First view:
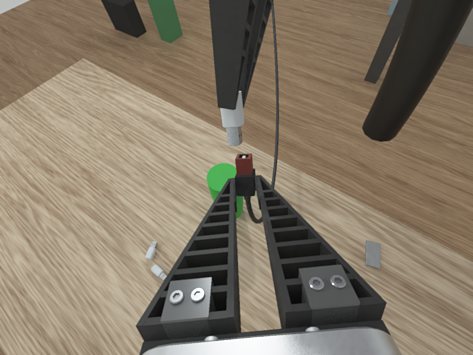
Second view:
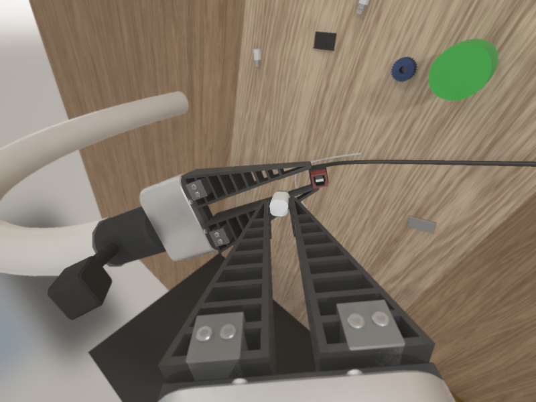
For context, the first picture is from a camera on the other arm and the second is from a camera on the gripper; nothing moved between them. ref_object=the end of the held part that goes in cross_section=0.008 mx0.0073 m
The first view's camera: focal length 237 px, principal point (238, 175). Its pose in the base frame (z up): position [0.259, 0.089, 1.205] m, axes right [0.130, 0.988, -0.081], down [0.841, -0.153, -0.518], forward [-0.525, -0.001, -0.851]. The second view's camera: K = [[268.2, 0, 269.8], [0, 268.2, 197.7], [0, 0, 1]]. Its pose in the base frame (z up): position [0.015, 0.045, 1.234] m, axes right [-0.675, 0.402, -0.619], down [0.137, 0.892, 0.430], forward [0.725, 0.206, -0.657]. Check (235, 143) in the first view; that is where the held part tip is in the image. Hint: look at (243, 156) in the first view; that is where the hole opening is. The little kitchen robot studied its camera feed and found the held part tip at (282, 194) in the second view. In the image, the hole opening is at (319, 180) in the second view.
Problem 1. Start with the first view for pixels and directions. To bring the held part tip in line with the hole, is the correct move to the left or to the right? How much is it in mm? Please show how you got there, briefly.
Tip at (235, 143), hole at (243, 156)
Gap along the axis ≈ 19.4 mm
Pushed straight in, it lands at (238, 171)
Its miss has a component of 6.4 px to the left
Scale that way ≈ 1.37 px/mm
Offset = 6.4 / 1.37 = 4.7 mm
Answer: 4.7 mm right

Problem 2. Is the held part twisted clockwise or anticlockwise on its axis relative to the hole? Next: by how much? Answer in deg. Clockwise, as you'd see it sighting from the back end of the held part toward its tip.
12° clockwise

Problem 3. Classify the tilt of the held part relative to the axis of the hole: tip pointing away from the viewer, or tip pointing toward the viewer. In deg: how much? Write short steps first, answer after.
If it were straight, the held part would be seen about 74° from end-on
It's seen about 72° from end-on
Its back end leans 74 - 72 = 2° toward the viewer, so its tip points away from the viewer
Answer: 2° away

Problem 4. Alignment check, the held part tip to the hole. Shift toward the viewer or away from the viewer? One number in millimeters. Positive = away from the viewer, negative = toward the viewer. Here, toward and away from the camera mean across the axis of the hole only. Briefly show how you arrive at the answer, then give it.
The first view: tip at (235, 143), hole at (243, 156)
The second view: tip at (282, 194), hole at (319, 180)
Let g be the gap along the axis, d the offset away from the first view's camera, and s the offset to the right in the first view
s ≈ -4.7 mm
In the first view it looks 8.3 mm out along the axis: 0.94 g + 0.33 d = 8.3
In the second view it looks -30.5 mm across the axis (right is positive): 1.0 d + 0.09 s = -30.5
Solving: g = 19.4 mm, d = -30.1 mm
Answer: 30.1
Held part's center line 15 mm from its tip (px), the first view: (233, 120)
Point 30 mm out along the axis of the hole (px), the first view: (240, 117)
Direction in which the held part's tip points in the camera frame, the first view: [0.11, 0.90, 0.42]
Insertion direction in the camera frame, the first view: [0.09, 0.91, 0.40]
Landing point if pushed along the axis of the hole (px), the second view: (284, 187)

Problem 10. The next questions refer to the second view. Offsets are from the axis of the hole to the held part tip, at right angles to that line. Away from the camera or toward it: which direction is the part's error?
Away from the camera.

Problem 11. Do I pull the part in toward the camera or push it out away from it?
Pull it in toward the camera, 5.4 mm.
